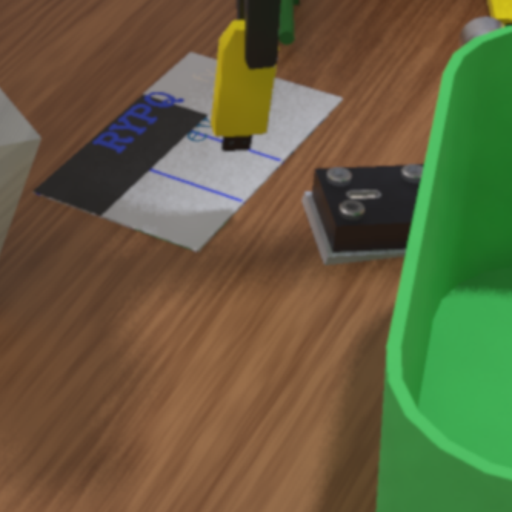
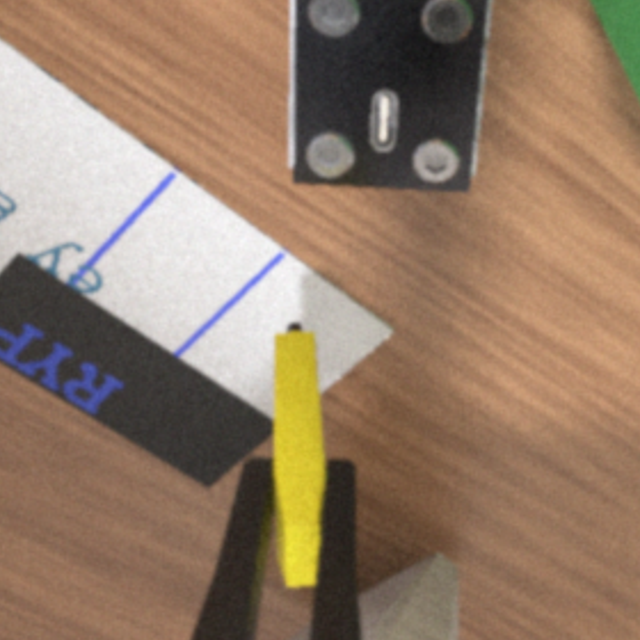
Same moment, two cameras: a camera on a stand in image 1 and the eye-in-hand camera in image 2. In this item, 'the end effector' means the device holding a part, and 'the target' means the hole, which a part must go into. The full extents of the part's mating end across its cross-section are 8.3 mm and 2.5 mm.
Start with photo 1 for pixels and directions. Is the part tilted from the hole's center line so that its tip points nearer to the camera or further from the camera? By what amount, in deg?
7° further
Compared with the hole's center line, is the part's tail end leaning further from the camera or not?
no
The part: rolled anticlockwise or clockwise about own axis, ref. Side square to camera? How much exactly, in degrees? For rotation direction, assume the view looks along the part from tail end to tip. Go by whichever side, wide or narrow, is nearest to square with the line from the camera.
15° anticlockwise
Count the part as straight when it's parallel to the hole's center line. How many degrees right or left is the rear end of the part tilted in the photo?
2° right.
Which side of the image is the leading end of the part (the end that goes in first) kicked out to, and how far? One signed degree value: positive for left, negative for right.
2°
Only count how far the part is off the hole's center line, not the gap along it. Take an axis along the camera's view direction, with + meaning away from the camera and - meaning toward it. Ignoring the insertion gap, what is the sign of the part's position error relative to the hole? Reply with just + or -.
+
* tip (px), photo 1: [236, 148]
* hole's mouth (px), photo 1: [363, 194]
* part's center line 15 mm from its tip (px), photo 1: [241, 106]
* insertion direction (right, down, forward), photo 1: [-0.08, 0.84, 0.54]
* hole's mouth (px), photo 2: [384, 121]
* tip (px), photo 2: [294, 343]
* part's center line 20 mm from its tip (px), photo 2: [297, 430]
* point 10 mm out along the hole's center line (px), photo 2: [382, 148]
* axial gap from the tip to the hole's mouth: 8.3 mm
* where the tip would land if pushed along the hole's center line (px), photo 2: [299, 313]
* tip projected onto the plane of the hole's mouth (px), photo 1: [233, 174]
